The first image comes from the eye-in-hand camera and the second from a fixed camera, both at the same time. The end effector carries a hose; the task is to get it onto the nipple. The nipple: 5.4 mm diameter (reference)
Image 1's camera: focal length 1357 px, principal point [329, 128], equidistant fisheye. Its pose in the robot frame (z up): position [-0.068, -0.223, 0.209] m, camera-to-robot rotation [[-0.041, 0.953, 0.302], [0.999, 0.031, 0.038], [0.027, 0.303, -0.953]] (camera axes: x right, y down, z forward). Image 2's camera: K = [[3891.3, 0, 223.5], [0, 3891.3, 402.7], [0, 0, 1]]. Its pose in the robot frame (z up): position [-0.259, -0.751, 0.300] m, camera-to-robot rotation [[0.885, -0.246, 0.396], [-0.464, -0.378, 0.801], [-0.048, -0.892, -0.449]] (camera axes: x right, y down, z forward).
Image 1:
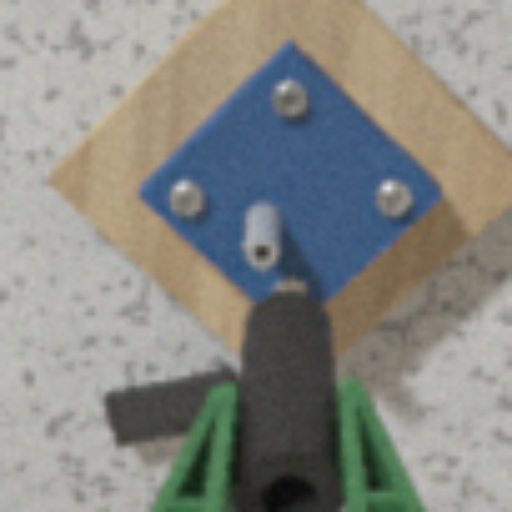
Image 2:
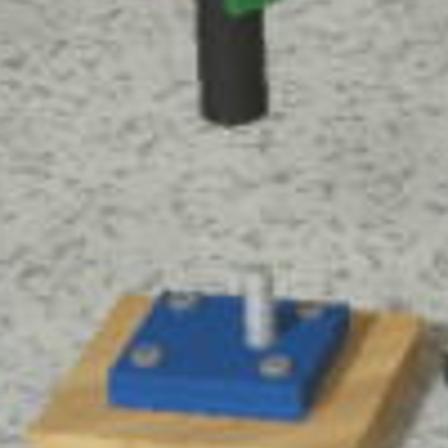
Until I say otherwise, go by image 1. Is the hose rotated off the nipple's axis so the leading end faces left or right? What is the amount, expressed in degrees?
0 deg
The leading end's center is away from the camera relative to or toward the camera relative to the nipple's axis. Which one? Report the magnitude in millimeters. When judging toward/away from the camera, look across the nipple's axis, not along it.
1.0 mm toward
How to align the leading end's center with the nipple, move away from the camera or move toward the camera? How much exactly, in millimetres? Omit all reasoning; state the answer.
1.0 mm away
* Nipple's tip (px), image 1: [262, 254]
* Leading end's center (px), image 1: [287, 330]
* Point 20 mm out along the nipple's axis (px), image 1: [259, 313]
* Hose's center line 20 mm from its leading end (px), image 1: [288, 408]
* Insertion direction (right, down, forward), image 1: [-0.03, -0.30, 0.95]
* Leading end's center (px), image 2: [234, 114]
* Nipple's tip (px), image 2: [257, 267]
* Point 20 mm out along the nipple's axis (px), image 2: [252, 157]
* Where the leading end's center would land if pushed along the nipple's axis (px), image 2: [242, 261]
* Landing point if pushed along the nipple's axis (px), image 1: [288, 249]
